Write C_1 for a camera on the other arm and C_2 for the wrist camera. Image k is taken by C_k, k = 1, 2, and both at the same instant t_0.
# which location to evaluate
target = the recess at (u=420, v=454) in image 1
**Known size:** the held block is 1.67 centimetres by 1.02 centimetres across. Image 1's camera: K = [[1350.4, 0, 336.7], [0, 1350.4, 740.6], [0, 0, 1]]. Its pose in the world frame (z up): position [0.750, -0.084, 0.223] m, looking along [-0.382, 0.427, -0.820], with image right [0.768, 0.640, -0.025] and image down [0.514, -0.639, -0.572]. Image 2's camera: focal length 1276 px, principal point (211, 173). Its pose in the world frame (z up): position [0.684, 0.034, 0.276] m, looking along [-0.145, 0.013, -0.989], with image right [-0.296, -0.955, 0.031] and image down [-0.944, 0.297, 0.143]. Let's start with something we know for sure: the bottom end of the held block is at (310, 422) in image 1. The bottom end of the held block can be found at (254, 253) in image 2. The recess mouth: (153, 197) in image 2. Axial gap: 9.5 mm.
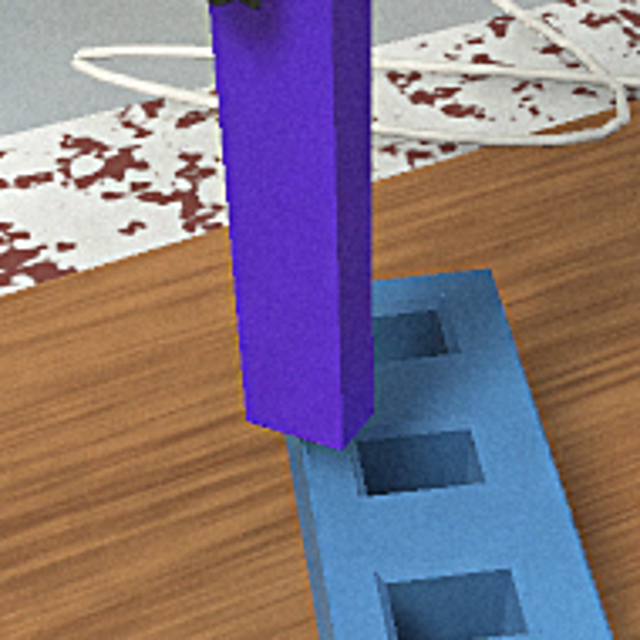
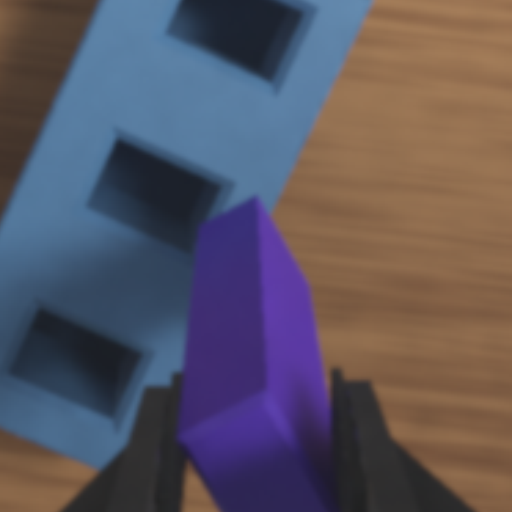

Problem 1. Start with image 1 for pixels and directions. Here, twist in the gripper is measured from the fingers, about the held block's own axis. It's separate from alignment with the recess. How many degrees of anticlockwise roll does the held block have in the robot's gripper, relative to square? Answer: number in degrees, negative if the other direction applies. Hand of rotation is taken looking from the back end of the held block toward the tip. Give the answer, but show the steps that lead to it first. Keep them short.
Across its tip, its midline runs from (268, 409) to (352, 435)
Square in the fingers, that would run from (283, 399) to (337, 446)
So it's rolled about 27° anticlockwise
Answer: +27
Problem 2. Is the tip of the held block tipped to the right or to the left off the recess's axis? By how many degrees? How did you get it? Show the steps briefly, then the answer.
Tip at (310, 422)
50 mm back along its center line: (294, 93)
If it were straight, that would be at (293, 112)
The difference has a component of 0.4 px to the right
At about 8.0 px/mm, that's 0.4 / 8.0 = 0.0 mm
Its back end leans asin(0.0 / 50) = 0° that way
Answer: 0 degrees
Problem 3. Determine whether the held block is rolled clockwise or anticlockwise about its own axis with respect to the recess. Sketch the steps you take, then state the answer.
Across its tip, its midline runs from (268, 409) to (352, 435)
Matched to the recess, that would run from (262, 427) to (357, 417)
So it's rolled about 36° clockwise
Answer: Clockwise
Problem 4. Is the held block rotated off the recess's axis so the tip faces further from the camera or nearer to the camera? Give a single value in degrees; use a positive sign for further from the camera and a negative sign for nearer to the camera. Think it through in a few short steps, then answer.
Tip at (310, 422)
50 mm back along its center line: (294, 93)
If it were straight, that would be at (293, 112)
The difference has a component of 20.8 px further from the camera
At about 4.41 px/mm, that's 20.8 / 4.41 = 4.7 mm
Its back end leans asin(4.7 / 50) = 5° that way, so its tip points nearer to the camera
Answer: -5
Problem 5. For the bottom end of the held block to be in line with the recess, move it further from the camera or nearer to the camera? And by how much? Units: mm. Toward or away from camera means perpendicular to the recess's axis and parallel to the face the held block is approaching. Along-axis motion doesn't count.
2.6 mm further
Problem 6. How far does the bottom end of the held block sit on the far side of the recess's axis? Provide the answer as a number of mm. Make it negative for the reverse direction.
-2.6
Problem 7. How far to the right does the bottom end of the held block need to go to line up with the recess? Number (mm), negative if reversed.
+17.2
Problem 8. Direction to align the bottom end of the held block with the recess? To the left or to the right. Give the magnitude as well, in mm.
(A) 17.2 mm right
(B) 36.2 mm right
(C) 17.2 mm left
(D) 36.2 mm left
A
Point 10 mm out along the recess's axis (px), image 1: (421, 406)
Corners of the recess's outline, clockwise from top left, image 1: (355, 434), (470, 421), (486, 475), (367, 489)
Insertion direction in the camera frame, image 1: [0.02, 0.57, 0.82]
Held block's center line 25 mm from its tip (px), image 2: (256, 304)
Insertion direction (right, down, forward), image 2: [-0.03, -0.14, 0.99]
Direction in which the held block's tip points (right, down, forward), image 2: [0.02, -0.22, 0.98]
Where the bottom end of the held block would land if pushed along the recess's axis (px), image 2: (250, 241)
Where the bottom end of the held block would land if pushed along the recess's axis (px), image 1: (312, 467)
